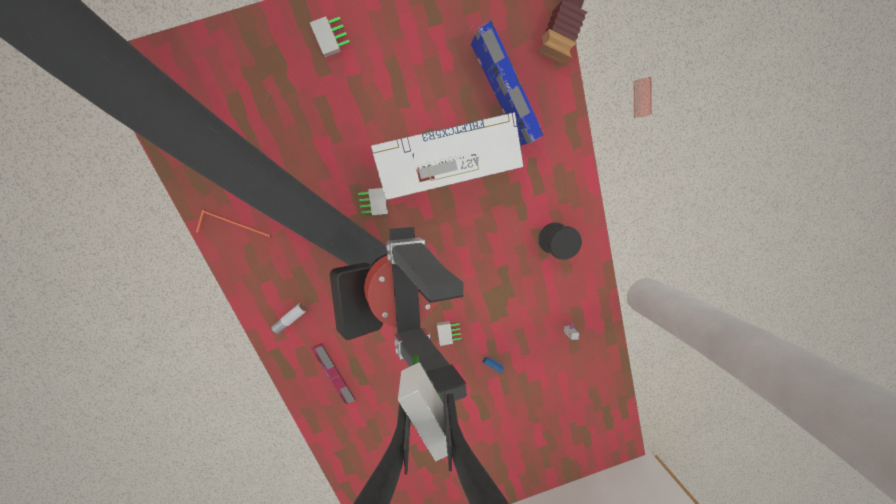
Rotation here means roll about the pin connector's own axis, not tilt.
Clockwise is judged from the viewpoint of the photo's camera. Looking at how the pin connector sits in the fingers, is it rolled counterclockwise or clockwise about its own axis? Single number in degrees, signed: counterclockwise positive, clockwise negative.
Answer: +26
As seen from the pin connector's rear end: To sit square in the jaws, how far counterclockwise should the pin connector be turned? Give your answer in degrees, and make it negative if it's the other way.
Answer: -26
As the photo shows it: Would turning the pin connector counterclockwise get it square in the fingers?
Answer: no
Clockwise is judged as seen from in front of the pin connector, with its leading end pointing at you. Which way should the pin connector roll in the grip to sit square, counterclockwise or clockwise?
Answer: counterclockwise
